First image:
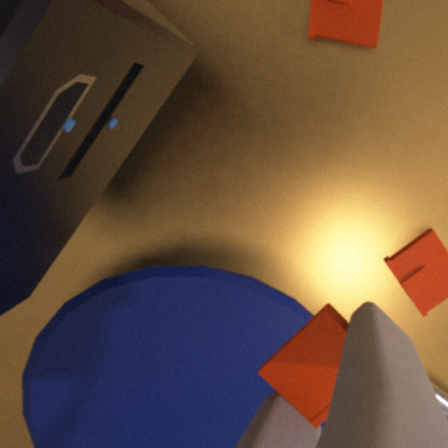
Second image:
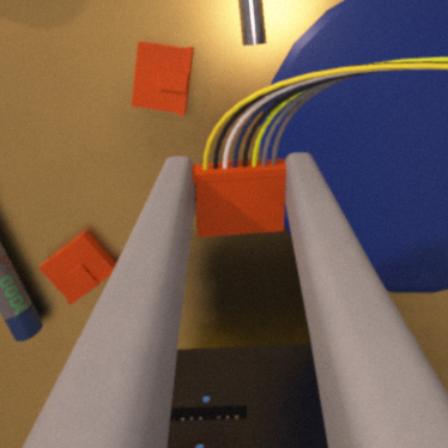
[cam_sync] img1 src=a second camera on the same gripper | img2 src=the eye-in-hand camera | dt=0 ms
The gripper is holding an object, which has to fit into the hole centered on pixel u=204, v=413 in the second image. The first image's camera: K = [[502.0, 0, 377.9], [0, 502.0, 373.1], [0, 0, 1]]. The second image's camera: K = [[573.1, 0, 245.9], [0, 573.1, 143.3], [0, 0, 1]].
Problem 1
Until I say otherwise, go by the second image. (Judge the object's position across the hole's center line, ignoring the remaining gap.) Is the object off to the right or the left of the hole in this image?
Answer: The right
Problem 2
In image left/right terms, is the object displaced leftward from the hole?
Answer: No
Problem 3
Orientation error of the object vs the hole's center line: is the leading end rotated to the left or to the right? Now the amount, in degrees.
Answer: 2° left
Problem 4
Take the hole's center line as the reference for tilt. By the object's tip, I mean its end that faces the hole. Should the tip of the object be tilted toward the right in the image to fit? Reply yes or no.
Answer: yes
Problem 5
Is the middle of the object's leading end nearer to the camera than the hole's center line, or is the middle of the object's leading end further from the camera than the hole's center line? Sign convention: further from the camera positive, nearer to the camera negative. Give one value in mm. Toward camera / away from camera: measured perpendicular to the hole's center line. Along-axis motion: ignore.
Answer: 7.0
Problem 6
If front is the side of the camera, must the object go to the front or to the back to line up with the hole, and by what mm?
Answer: To the front, 7.0 mm.
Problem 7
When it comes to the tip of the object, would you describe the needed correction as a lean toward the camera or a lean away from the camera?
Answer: Toward
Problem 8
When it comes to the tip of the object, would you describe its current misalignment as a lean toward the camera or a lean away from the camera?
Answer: Away
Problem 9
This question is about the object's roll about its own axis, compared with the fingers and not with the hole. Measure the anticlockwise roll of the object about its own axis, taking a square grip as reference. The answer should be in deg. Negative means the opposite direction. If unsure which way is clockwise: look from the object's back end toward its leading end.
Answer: 7
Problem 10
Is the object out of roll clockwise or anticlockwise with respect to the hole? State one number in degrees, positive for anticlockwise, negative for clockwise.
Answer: 9
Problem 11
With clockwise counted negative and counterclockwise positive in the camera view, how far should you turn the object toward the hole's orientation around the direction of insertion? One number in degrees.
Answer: -9°
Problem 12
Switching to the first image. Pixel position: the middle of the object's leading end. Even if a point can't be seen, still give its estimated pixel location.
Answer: (291, 337)
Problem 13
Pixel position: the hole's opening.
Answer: (100, 123)
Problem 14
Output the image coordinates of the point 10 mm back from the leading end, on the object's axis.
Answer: (323, 368)
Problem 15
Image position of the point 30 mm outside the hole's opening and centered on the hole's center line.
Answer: (248, 243)
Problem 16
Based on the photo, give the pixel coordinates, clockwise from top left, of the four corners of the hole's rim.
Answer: (134, 62), (144, 65), (70, 176), (57, 180)
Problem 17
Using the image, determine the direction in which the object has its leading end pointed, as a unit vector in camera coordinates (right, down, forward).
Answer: [-0.69, -0.70, -0.21]
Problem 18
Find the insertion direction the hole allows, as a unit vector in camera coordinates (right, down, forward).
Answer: [-0.72, -0.57, -0.40]
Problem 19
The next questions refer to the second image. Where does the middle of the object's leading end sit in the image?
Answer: (239, 229)
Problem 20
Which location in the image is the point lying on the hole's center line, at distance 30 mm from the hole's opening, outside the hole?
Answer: (195, 315)
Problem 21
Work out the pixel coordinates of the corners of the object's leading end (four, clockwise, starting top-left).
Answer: (196, 227), (280, 221), (283, 231), (197, 238)
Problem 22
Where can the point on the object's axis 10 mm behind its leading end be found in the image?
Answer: (239, 197)
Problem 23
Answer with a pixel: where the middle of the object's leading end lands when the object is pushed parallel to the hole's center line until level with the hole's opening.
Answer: (251, 391)
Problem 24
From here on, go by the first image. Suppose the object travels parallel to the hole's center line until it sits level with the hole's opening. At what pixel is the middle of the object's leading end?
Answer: (80, 177)
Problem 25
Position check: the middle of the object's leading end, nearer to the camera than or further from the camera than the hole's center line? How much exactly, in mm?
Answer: 11.7 mm further
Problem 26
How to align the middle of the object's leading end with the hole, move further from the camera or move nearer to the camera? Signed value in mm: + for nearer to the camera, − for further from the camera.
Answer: 11.7
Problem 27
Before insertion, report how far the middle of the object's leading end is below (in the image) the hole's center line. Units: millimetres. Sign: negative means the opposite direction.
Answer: 9.8
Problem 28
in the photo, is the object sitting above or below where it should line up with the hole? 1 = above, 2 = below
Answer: 2
